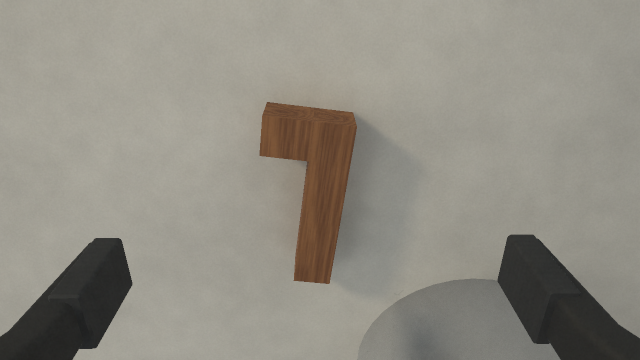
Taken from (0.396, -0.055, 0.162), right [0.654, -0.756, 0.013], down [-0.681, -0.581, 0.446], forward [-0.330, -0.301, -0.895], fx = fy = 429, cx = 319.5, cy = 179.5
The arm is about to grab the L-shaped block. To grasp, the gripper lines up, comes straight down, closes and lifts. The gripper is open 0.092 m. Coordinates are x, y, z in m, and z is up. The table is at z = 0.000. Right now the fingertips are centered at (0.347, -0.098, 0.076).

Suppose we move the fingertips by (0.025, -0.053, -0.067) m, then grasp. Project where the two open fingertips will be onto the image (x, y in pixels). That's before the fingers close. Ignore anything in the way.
(340, 190) and (567, 188)

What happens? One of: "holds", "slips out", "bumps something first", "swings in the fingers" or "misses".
bumps something first

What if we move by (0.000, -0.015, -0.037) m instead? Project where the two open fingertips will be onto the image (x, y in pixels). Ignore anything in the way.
(210, 216) and (485, 213)

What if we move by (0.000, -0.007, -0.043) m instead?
(196, 195) and (466, 193)

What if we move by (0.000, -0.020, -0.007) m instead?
(204, 285) and (538, 282)

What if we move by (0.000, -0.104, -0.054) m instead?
(390, 309) and (602, 307)

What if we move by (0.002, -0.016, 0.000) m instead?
(188, 288) and (547, 284)

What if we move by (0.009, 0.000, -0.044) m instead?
(194, 162) and (471, 160)

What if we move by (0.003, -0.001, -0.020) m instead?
(166, 212) and (486, 210)
